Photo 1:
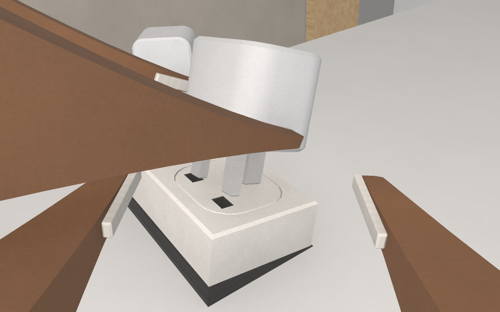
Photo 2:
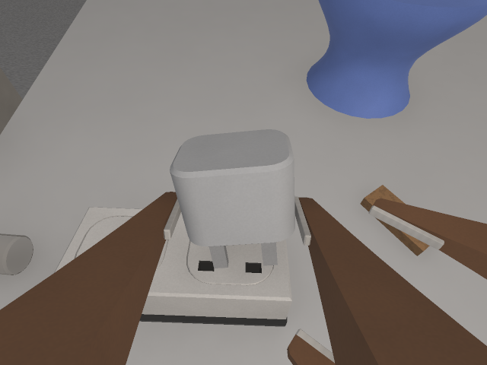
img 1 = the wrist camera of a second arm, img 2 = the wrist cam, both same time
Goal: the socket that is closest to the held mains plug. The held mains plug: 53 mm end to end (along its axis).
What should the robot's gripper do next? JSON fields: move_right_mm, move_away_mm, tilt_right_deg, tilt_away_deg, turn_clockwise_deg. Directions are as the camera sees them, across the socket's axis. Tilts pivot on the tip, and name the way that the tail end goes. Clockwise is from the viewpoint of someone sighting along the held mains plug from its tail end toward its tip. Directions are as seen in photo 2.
{"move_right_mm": -7.3, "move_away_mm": 2.0, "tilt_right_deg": 9, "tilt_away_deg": -12, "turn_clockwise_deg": 0}

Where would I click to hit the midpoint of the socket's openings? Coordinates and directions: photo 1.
[227, 183]

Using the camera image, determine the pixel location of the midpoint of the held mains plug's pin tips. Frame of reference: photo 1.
[234, 183]

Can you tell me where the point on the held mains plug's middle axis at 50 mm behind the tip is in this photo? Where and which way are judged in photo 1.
[255, 53]

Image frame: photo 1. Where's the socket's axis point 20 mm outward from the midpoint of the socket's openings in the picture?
[231, 138]

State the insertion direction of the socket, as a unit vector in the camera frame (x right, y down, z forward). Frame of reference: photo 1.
[-0.09, 0.90, 0.42]

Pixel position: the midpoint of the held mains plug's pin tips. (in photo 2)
[246, 248]

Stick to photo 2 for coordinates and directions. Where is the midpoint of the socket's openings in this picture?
[231, 249]

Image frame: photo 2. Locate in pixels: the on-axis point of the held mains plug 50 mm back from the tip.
[232, 155]

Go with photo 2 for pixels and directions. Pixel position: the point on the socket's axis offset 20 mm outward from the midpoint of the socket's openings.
[231, 224]

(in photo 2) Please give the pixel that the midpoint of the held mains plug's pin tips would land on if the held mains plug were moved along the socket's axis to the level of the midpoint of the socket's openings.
[245, 253]

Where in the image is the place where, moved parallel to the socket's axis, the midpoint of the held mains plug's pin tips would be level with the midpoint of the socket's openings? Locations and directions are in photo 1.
[233, 193]

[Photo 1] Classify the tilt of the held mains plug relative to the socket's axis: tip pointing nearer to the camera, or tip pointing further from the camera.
Nearer

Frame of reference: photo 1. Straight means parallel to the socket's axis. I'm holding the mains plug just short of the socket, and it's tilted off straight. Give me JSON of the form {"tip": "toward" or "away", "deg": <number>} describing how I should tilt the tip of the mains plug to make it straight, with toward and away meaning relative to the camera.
{"tip": "away", "deg": 14}
